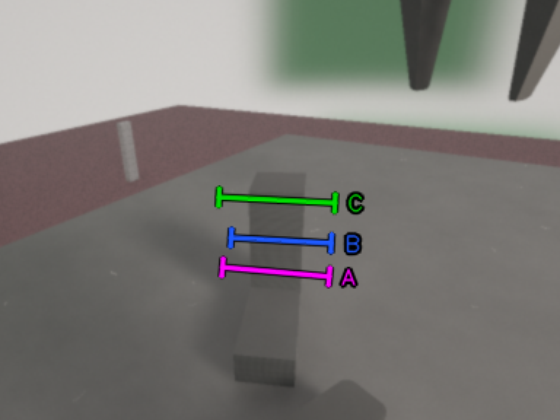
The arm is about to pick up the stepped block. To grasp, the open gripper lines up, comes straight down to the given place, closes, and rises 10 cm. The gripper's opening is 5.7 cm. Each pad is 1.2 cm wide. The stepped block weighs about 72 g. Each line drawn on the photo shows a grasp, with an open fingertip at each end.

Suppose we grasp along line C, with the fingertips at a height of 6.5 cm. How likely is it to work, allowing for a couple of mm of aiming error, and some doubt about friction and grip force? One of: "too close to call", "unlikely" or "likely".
likely
